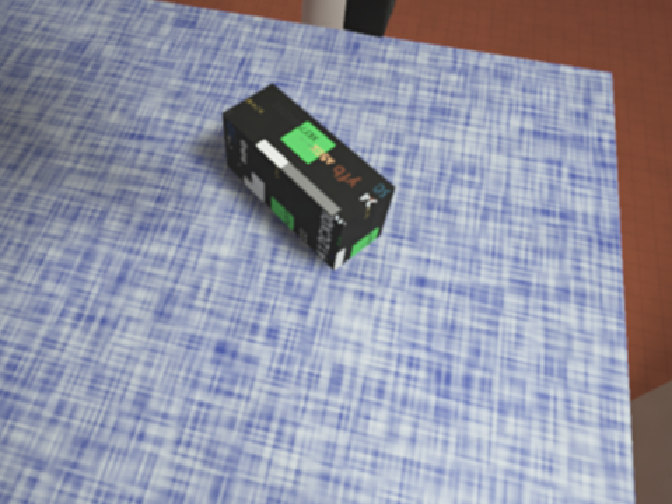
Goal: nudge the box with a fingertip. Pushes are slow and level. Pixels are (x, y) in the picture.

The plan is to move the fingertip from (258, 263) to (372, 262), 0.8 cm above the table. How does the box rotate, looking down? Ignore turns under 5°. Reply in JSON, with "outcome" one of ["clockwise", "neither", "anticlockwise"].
{"outcome": "anticlockwise"}
